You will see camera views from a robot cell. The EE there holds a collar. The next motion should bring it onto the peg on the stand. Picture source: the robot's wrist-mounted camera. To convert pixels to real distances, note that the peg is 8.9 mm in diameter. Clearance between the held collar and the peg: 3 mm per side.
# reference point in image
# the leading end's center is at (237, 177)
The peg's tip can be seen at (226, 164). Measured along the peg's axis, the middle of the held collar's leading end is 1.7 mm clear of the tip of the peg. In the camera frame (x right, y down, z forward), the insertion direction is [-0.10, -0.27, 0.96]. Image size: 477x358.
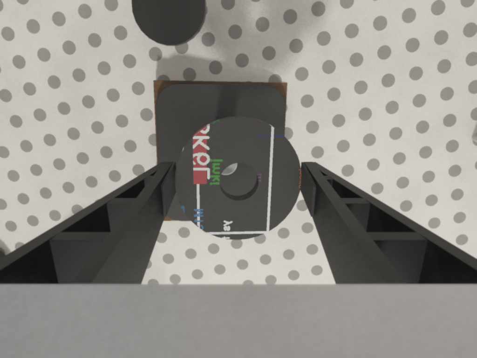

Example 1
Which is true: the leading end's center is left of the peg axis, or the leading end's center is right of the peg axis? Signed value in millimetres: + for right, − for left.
+2.7
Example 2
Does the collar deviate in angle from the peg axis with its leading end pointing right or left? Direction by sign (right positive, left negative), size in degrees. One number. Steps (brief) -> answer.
Leading end at (237, 177)
10 mm back along its center line: (240, 185)
If it were straight, that would be at (240, 185)
The difference has a component of 0.5 px left
At about 2.75 px/mm, that's 0.5 / 2.75 = 0.2 mm
Its back end leans asin(0.2 / 10) = 1° that way, so its leading end points right
So: +1
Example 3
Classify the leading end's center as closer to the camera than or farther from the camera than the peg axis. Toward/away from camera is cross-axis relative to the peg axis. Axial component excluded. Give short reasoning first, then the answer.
Leading end at (237, 177), peg at (226, 164)
Gap along the axis ≈ 1.7 mm
Pushed straight on, it lands at (237, 176)
Its miss has a component of 15.2 px farther from the camera
Scale that way ≈ 2.46 px/mm
Offset = 15.2 / 2.46 = 6.2 mm
So: farther
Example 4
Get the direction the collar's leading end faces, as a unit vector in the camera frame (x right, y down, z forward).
[-0.09, -0.29, 0.95]
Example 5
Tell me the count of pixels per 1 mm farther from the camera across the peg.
2.5
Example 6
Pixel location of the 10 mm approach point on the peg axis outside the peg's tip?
(228, 170)
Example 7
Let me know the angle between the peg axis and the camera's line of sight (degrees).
14 degrees
